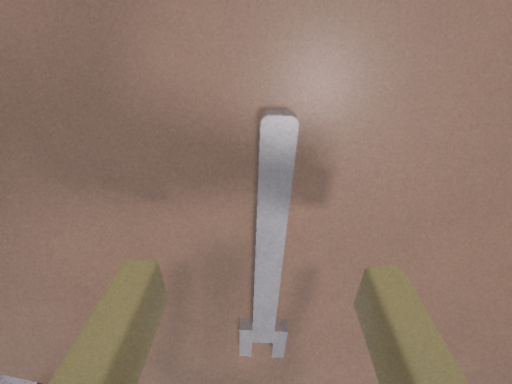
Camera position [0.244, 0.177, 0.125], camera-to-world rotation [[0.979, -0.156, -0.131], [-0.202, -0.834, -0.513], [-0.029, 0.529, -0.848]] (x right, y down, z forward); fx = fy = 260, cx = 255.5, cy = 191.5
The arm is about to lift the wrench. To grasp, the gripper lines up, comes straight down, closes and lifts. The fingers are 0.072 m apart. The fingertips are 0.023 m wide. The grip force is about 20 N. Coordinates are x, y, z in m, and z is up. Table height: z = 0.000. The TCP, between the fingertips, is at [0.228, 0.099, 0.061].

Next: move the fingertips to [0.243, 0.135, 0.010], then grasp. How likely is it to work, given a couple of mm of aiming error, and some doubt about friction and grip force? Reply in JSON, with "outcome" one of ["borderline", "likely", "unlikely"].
{"outcome": "borderline"}

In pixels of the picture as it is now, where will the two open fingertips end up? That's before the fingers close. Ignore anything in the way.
[202, 135] and [359, 137]
